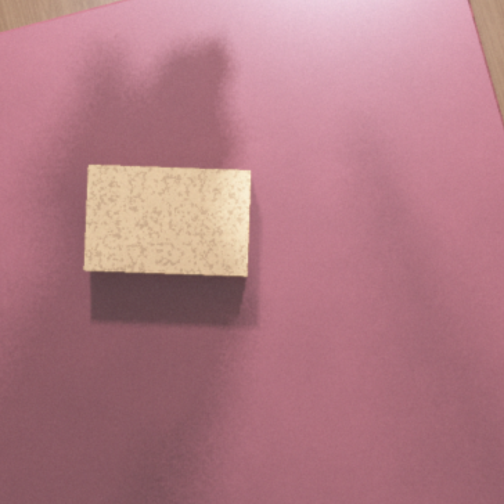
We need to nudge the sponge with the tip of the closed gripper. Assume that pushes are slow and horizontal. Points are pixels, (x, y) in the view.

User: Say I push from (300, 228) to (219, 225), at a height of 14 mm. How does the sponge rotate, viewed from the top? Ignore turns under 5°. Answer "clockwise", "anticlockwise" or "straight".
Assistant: straight

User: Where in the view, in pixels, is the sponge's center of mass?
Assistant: (169, 221)

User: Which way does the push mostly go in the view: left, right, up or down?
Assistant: left
